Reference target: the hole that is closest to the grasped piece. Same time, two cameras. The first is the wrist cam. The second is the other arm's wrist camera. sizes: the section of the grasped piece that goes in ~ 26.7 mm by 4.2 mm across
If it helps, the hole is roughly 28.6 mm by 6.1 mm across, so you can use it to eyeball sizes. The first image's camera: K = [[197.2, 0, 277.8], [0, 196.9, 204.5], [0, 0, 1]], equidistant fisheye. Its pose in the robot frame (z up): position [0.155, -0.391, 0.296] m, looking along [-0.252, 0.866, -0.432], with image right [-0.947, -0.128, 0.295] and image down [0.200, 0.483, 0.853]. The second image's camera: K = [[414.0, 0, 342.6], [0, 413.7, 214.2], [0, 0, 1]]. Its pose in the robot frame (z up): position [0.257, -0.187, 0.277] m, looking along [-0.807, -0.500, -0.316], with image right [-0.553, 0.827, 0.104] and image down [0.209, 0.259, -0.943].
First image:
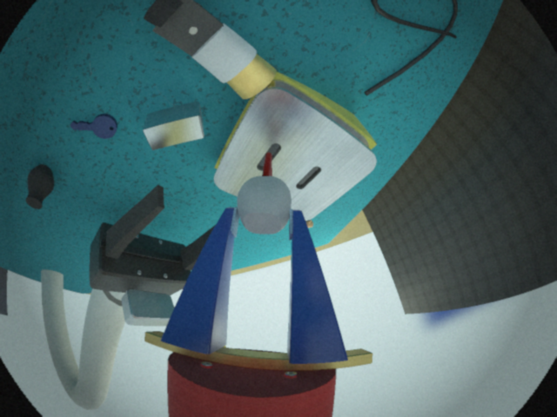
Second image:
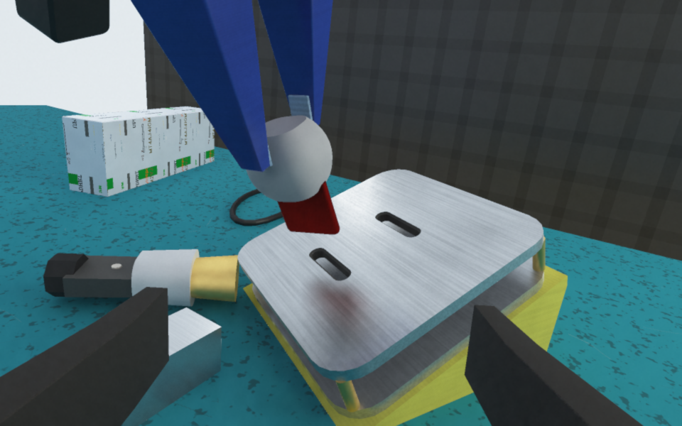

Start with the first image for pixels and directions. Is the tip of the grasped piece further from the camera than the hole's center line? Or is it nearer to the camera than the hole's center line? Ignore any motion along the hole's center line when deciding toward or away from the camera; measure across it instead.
nearer
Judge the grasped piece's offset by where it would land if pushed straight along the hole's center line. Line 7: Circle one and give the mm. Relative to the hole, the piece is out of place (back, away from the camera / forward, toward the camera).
Forward, toward the camera, 4.3 mm
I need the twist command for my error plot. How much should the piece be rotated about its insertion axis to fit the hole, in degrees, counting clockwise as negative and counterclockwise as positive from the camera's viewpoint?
-32°
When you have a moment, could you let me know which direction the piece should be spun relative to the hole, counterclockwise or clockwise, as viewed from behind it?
Clockwise
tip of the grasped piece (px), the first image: (269, 166)
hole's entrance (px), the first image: (268, 157)
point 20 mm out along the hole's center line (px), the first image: (265, 174)
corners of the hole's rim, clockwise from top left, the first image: (274, 143), (281, 147), (263, 170), (256, 167)
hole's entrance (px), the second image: (329, 263)
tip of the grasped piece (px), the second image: (313, 230)
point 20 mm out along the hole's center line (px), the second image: (316, 226)
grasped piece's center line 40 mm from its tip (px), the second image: (284, 145)
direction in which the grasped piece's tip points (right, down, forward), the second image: [0.24, 0.83, 0.49]
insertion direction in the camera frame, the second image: [0.24, 0.83, 0.49]
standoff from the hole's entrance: 16.0 mm
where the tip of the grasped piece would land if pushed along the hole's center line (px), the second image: (323, 259)
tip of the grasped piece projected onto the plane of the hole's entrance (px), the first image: (271, 153)
